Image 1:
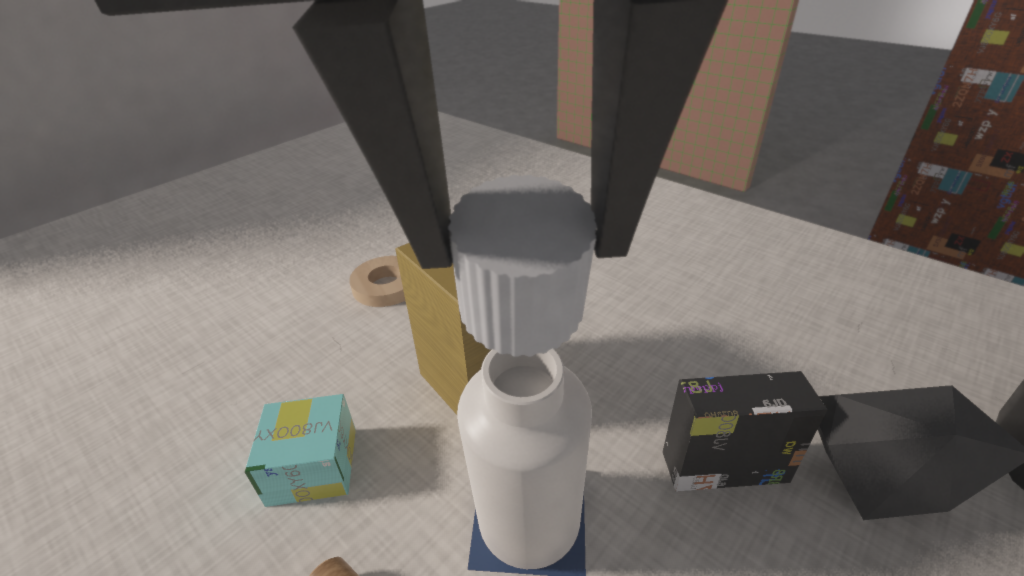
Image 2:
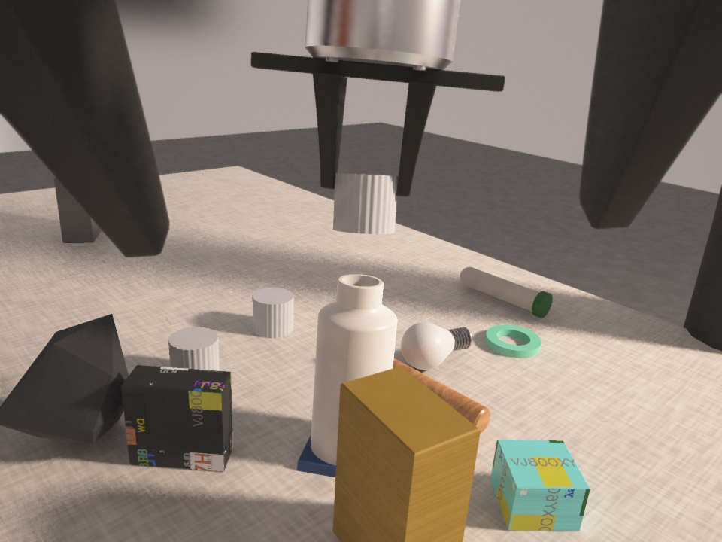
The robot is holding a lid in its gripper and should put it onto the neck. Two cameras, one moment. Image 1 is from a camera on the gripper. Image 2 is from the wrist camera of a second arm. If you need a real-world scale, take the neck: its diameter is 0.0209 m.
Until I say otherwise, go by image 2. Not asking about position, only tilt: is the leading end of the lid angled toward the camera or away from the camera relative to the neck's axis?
Toward

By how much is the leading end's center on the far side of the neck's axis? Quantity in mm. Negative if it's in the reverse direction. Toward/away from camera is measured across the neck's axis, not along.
+0.1

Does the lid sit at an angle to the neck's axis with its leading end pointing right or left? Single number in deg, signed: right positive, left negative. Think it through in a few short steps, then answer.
Leading end at (363, 230)
20 mm back along its center line: (366, 185)
If it were straight, that would be at (367, 185)
The difference has a component of 1.3 px left
At about 2.29 px/mm, that's 1.3 / 2.29 = 0.6 mm
Its rear end leans asin(0.6 / 20) = 2° that way, so its leading end points right
So: +2
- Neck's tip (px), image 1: (522, 368)
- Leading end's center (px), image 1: (521, 303)
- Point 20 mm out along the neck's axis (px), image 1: (520, 313)
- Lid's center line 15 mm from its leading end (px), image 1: (522, 257)
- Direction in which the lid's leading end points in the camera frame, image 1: [0.01, 0.64, 0.77]
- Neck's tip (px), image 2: (360, 280)
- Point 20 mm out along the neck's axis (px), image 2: (364, 237)
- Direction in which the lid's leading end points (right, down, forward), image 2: [-0.05, 0.99, 0.16]
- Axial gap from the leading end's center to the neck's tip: 23.1 mm
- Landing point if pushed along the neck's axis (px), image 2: (359, 280)
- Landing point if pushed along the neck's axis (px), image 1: (524, 368)
